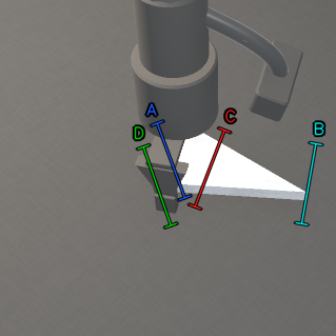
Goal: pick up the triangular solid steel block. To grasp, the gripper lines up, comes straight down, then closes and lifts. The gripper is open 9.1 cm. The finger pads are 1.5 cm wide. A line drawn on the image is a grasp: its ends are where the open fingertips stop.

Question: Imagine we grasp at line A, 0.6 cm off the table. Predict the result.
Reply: It slips out as the fingers close.
